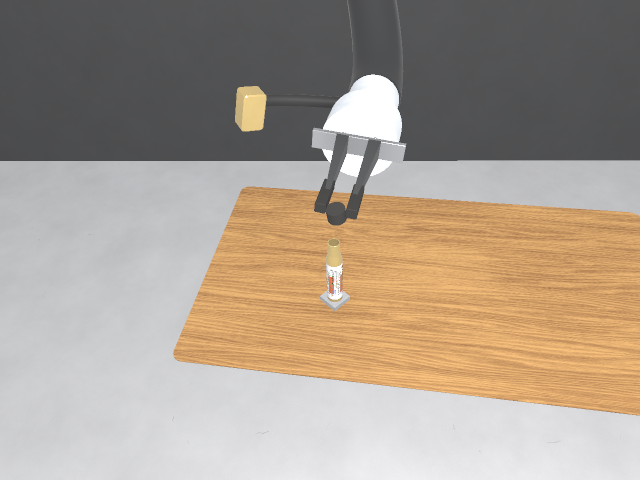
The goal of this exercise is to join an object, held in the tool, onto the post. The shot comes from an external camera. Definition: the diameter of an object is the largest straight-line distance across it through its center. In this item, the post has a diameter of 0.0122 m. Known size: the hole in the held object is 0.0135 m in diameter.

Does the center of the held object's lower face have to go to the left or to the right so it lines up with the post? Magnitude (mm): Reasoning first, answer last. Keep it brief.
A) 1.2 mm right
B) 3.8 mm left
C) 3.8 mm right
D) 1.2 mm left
Leading end at [337, 218], post at [333, 242]
Gap along the axis ≈ 27.3 mm
Pushed straight on, it lands at [337, 240]
Its miss has a component of 4.0 px to the right
Scale that way ≈ 1.05 px/mm
Offset = 4.0 / 1.05 = 3.8 mm
So: B
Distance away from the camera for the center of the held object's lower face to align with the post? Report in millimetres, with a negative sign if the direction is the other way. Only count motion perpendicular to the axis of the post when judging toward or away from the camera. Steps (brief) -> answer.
Leading end at [337, 218], post at [333, 242]
Gap along the axis ≈ 27.3 mm
Pushed straight on, it lands at [337, 240]
Its miss has a component of 2.3 px further from the camera
Scale that way ≈ 0.73 px/mm
Offset = 2.3 / 0.73 = 3.2 mm
So: -3.2
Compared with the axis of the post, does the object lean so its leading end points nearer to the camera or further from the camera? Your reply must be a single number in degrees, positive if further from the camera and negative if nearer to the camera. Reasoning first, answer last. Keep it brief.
If it were straight, the object would be seen about 48° from end-on
It's seen about 45° from end-on
Its upper end leans 48 - 45 = 3° nearer to the camera, so its leading end points further from the camera
So: 3
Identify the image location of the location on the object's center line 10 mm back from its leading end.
[335, 211]
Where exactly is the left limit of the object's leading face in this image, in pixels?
[327, 219]
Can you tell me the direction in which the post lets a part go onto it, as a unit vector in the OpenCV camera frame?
[0.04, 0.72, 0.69]
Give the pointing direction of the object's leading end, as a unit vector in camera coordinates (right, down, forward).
[0.16, 0.66, 0.73]
